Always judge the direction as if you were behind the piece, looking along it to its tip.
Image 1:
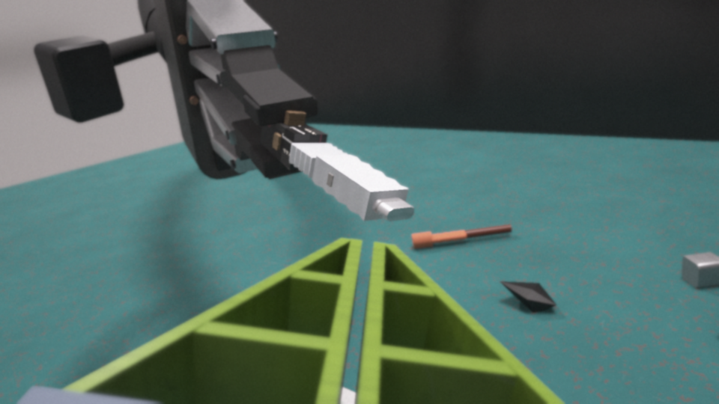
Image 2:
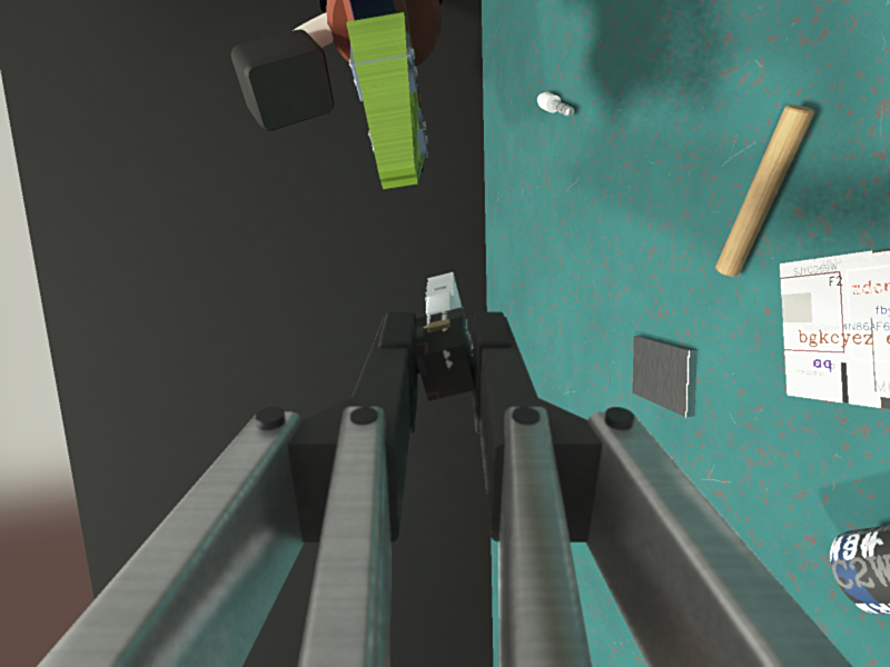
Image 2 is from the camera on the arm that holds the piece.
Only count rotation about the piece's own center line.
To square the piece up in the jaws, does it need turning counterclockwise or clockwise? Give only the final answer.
clockwise
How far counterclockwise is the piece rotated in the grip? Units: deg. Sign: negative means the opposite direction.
15
